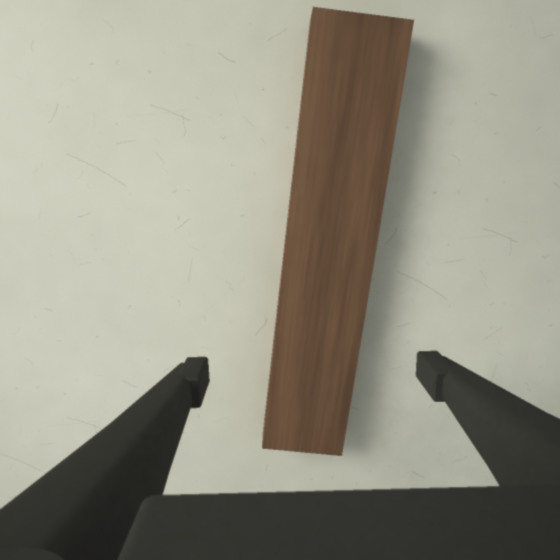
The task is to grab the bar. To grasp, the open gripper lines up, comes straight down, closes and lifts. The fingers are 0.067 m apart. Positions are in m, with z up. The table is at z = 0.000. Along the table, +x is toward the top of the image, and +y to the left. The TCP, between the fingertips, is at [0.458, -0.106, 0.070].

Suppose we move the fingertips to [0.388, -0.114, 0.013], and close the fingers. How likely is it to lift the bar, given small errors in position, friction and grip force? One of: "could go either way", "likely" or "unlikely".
could go either way
